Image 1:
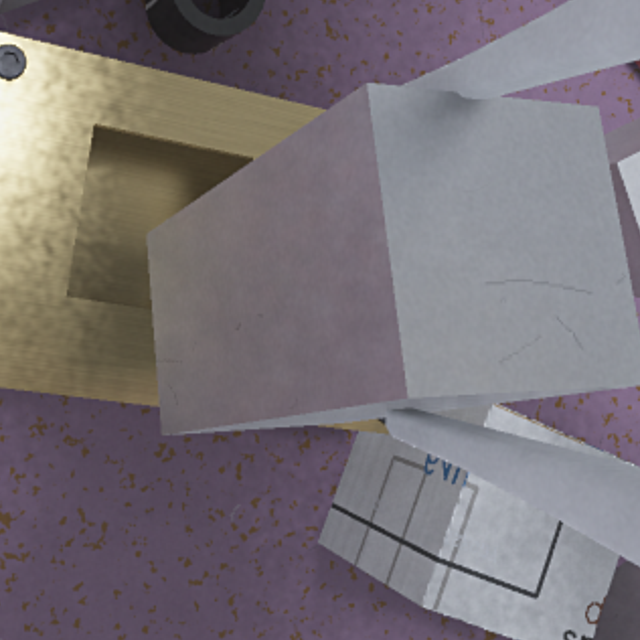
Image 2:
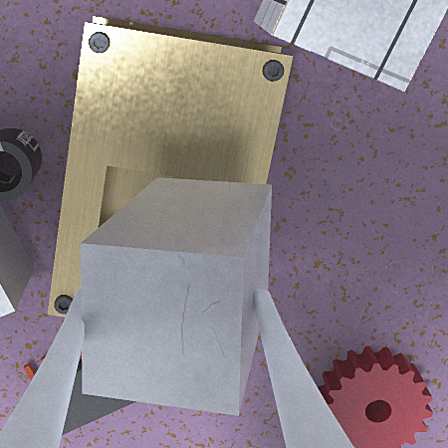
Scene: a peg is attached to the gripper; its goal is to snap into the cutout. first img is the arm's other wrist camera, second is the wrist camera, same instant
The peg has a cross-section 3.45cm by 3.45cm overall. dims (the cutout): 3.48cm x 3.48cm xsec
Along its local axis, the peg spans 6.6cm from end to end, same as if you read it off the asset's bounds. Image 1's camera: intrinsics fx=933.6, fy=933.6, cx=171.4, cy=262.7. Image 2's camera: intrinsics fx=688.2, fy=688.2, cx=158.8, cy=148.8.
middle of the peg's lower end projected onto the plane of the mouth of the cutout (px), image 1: (191, 321)
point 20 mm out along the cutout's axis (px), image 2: (147, 244)
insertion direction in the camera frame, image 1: [-0.31, 0.00, 0.95]
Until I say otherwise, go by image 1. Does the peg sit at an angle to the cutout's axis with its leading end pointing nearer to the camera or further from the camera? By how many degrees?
nearer, 5.0 degrees
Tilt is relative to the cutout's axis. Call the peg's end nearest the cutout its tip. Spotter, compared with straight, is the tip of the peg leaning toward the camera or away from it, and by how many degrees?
Toward the camera, 5.0°
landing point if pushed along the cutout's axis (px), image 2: (207, 204)
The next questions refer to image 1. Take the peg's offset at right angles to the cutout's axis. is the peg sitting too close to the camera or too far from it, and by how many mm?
too far from the camera, 6.8 mm
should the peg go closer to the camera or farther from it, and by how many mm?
closer to the camera, 6.8 mm
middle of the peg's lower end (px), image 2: (212, 236)
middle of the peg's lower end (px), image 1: (244, 330)
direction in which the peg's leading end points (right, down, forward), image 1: [-0.39, 0.22, 0.89]
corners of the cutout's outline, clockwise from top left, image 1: (93, 123), (253, 157), (228, 321), (66, 296)
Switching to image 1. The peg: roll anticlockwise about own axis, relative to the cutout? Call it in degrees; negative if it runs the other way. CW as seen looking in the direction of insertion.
9.3
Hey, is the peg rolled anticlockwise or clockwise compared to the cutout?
anticlockwise
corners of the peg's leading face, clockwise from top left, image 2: (157, 177), (271, 184), (267, 296), (156, 285)
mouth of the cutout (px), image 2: (149, 221)
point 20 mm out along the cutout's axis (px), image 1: (195, 220)
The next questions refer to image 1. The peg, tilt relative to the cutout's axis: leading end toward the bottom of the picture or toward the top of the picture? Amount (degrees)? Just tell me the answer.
down, 13.0 degrees
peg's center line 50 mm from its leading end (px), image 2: (176, 299)
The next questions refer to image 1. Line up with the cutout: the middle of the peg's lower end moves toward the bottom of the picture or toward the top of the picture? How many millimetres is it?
up, 19.5 mm
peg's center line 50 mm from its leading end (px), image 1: (421, 269)
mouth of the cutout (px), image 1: (162, 224)
